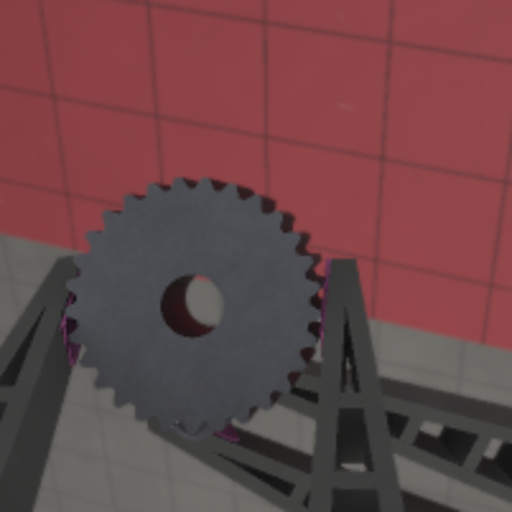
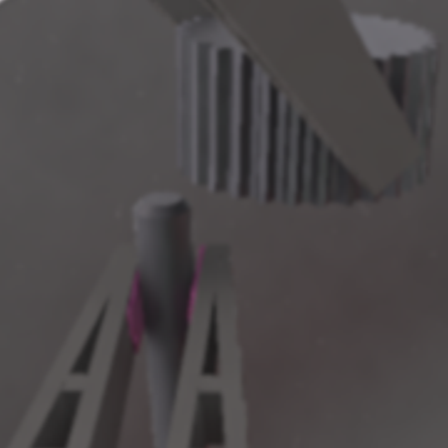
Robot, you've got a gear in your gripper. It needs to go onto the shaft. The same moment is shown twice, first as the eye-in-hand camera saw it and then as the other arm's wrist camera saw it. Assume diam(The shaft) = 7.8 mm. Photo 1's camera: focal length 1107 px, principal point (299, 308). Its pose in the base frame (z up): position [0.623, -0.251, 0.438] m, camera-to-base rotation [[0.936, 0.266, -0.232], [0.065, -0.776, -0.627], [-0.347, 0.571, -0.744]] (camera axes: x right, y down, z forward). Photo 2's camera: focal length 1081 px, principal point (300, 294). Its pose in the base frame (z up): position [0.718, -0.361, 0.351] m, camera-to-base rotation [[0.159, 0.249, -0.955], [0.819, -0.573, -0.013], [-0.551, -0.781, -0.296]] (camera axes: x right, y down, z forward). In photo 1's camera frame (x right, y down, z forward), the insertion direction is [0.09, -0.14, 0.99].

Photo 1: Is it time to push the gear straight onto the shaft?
No. Swing the gear's rear end 4° toward the bottom of the picture, pivoting on its leading end. Shift the gear 4.1 mm left and 19.0 mm toward the bottom of the picture. Then slide it straight on.
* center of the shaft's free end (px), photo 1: (192, 417)
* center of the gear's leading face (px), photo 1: (213, 298)
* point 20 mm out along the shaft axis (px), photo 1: (164, 452)
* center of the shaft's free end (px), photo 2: (161, 198)
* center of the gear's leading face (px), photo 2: (302, 164)
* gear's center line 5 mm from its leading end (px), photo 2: (304, 128)
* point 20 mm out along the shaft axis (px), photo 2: (149, 49)
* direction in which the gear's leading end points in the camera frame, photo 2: [-0.04, 0.91, 0.41]
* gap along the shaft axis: 3.1 mm
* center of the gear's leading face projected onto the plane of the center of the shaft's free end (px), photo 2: (302, 186)
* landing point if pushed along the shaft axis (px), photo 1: (217, 295)

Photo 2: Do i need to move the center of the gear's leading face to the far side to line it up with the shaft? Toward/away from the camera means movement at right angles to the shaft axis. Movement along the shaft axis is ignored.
no
